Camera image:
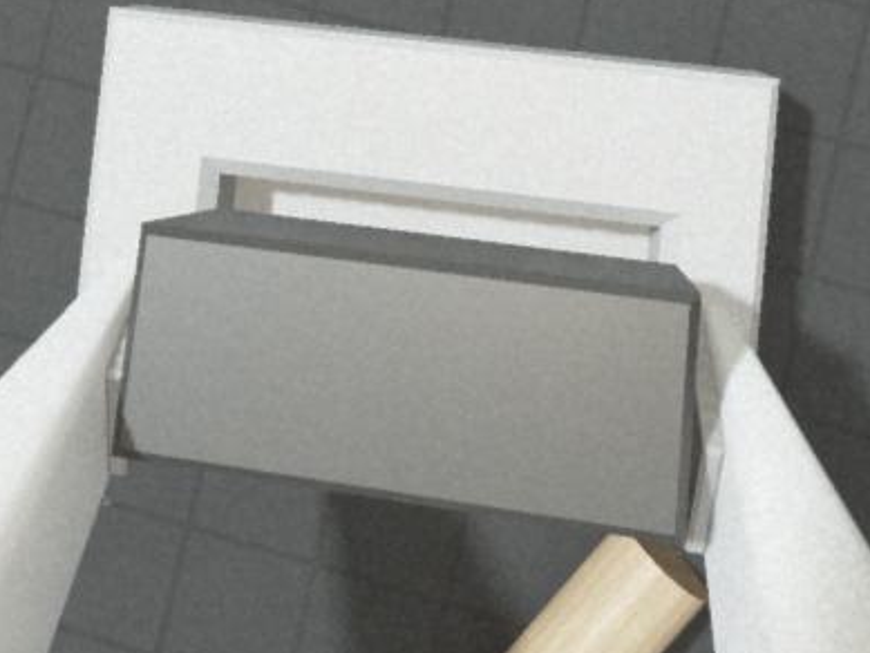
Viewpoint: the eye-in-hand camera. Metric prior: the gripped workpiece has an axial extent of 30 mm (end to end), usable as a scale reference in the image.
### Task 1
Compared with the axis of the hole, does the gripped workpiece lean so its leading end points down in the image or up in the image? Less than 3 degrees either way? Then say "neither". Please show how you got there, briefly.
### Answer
Leading end at (433, 330)
20 mm back along its center line: (411, 360)
If it were straight, that would be at (421, 386)
The difference has a component of 26.1 px up in the image
At about 11.43 px/mm, that's 26.1 / 11.43 = 2.3 mm
Its rear end leans asin(2.3 / 20) = 7° that way, so its leading end points down in the image
Answer: Down
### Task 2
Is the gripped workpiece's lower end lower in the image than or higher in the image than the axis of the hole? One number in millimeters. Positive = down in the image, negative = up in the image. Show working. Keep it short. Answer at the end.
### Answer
Leading end at (433, 330), hole at (425, 301)
Gap along the axis ≈ 11.4 mm
Pushed straight in, it lands at (438, 305)
Its miss has a component of 3.1 px down in the image
Scale that way ≈ 9.13 px/mm
Offset = 3.1 / 9.13 = 0.3 mm
Answer: 0.3
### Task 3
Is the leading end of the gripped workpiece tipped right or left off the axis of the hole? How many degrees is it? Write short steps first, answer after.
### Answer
Leading end at (433, 330)
20 mm back along its center line: (411, 360)
If it were straight, that would be at (421, 386)
The difference has a component of 9.2 px left
At about 11.18 px/mm, that's 9.2 / 11.18 = 0.8 mm
Its rear end leans asin(0.8 / 20) = 2° that way, so its leading end points right
Answer: 2 degrees right
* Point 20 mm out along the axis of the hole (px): (413, 349)
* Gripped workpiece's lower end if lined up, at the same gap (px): (419, 327)
